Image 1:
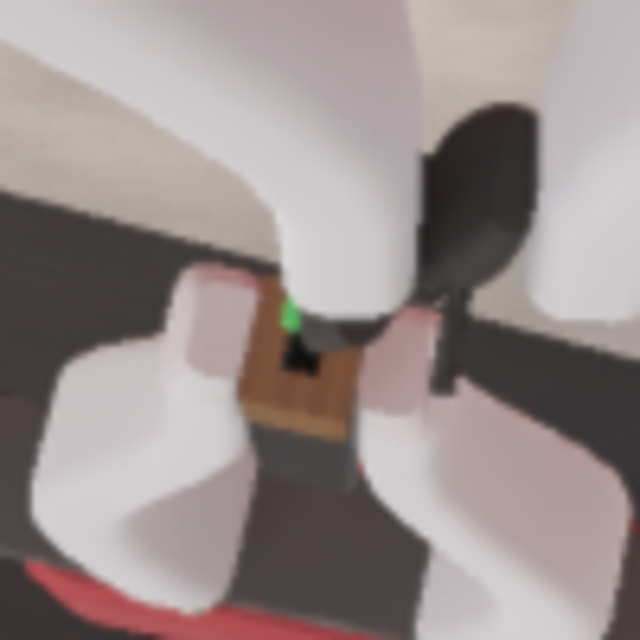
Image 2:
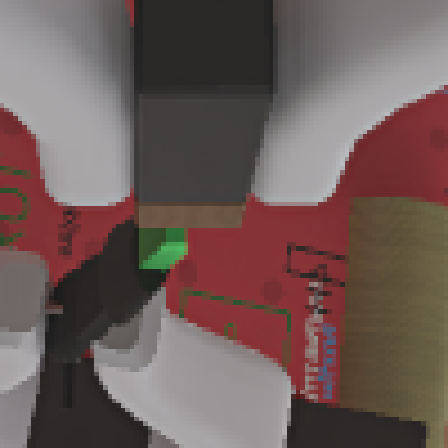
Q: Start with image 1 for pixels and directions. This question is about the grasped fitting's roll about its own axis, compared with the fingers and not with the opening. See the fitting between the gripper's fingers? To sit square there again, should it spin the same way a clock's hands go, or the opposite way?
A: It should spin the opposite way to a clock's hands, by 9°.
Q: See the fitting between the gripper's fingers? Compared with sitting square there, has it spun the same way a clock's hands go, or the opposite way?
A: It has spun the same way as a clock's hands, by 9°.
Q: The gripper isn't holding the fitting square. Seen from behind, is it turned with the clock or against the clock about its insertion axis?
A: It's turned with the clock.
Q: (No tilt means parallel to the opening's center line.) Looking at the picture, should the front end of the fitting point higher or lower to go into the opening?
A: lower
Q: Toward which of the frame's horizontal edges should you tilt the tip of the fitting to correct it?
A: Toward the bottom edge
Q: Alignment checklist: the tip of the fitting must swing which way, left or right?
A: right
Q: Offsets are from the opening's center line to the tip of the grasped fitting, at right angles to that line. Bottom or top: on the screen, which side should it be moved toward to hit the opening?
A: top
